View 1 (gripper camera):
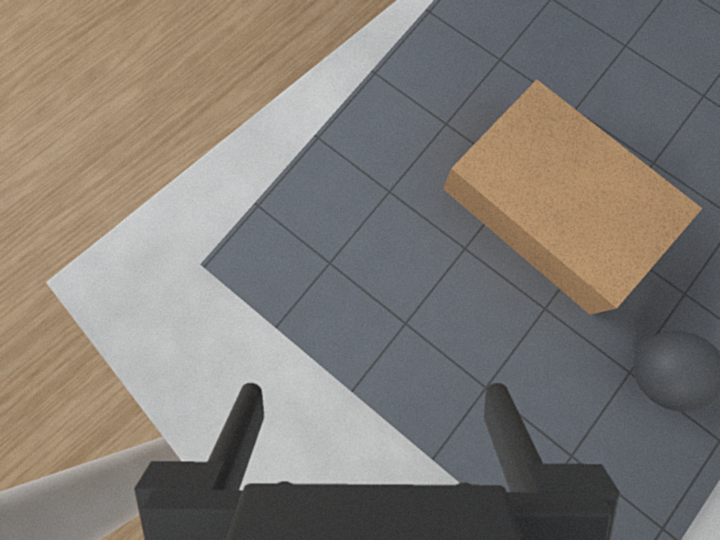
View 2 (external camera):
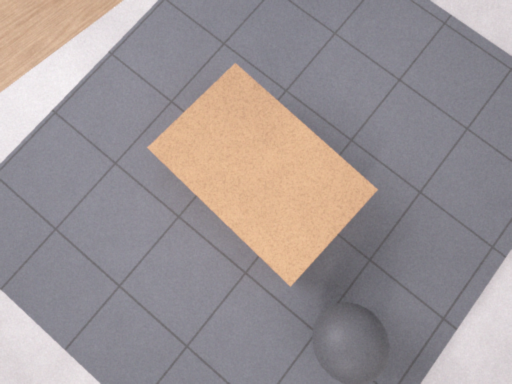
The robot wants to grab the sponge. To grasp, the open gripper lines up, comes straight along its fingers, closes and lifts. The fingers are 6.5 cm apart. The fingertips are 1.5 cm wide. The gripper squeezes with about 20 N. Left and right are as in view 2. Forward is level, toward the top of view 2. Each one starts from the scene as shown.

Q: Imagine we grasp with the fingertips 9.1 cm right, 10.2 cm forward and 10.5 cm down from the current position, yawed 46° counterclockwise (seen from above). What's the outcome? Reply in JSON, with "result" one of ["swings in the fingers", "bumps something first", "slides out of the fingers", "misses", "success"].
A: {"result": "bumps something first"}

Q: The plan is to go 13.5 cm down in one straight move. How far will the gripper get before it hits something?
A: About 11.3 cm

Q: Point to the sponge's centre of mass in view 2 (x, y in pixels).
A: [260, 174]

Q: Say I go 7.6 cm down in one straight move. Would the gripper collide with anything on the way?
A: No
